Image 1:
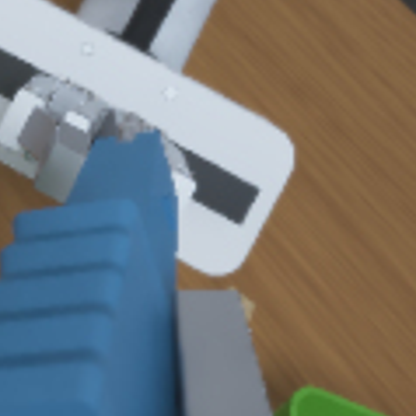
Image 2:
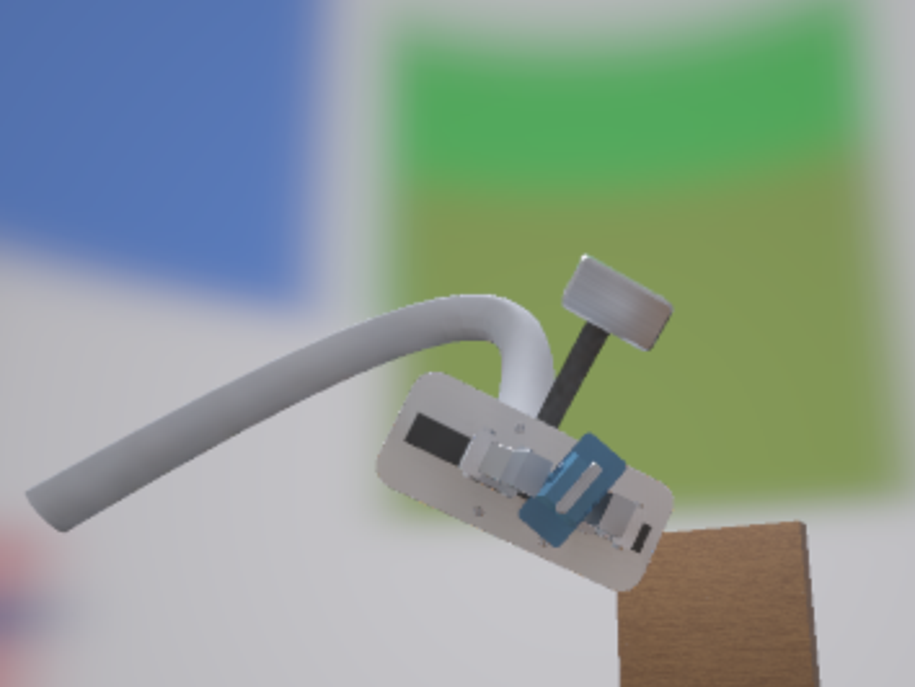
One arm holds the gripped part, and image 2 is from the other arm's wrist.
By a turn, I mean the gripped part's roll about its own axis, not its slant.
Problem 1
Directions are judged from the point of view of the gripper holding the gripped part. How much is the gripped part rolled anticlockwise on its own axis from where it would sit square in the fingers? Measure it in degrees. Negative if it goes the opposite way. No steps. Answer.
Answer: 14.9
